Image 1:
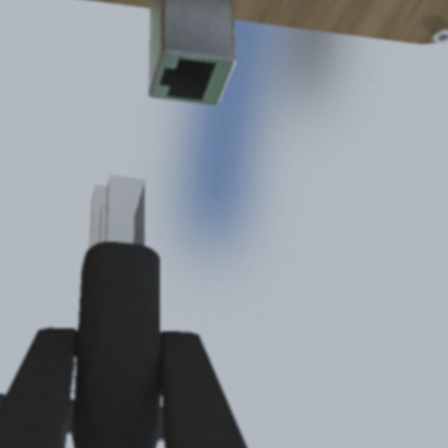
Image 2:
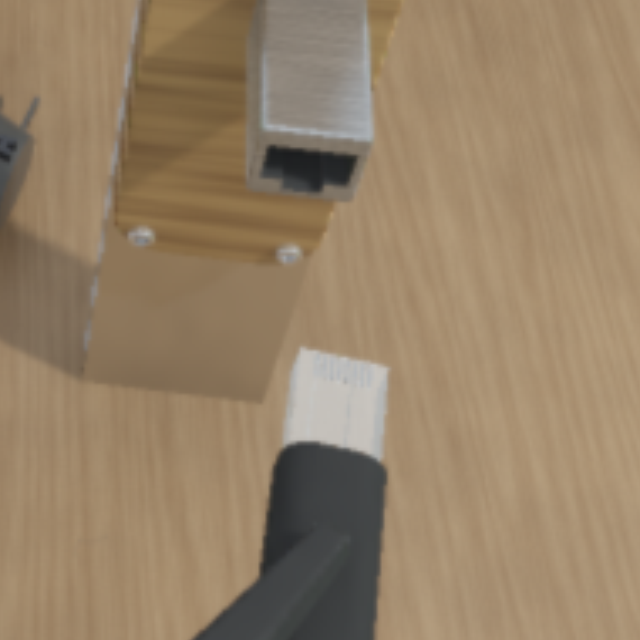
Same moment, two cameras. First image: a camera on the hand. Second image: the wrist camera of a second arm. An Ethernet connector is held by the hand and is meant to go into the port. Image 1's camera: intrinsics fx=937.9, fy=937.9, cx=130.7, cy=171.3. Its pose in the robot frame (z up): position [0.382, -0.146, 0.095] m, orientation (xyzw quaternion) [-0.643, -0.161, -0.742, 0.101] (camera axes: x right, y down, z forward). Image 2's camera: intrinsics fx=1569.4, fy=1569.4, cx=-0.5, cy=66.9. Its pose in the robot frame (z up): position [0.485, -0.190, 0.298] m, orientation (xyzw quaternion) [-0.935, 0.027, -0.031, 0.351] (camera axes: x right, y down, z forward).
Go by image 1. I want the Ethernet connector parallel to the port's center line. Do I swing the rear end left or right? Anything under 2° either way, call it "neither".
neither
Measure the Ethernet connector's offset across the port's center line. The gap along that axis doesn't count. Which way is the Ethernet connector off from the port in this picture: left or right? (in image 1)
left
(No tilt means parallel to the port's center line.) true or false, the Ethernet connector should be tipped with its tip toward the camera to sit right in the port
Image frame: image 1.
true
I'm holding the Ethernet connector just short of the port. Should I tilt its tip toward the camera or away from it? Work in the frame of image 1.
Toward the camera.
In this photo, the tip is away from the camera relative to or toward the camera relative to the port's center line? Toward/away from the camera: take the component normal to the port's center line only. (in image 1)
away
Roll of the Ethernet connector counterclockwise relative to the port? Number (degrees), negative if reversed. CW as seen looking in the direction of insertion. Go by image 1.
-1
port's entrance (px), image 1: (190,80)
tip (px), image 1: (122,194)
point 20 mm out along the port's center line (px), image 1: (191,165)
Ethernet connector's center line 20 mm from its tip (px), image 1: (119,286)
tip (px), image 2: (339,368)
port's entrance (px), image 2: (308,166)
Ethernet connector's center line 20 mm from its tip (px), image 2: (325,504)
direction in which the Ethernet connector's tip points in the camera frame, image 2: [0.23, -0.73, 0.64]
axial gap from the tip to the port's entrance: 24.3 mm
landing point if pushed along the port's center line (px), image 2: (334,222)
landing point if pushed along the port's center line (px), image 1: (126,91)
